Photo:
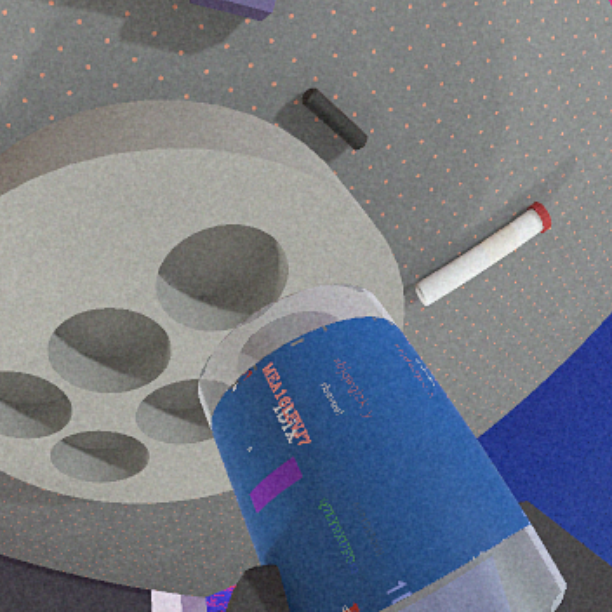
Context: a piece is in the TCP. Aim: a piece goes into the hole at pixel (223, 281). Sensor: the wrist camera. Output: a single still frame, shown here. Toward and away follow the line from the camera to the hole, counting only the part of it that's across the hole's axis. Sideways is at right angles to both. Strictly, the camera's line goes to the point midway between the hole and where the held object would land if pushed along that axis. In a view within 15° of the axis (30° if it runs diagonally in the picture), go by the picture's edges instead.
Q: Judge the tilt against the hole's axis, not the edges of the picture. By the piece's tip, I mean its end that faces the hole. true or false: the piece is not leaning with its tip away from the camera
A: true

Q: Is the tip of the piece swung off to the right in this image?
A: No.

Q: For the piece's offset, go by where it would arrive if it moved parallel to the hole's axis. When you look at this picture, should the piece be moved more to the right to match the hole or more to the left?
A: left

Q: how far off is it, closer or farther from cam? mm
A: closer, 30.2 mm

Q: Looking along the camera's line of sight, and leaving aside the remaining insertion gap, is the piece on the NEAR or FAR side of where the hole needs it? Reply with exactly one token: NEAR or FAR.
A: NEAR

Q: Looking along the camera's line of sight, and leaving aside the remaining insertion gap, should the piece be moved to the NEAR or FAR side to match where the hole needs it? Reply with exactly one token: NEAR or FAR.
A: FAR
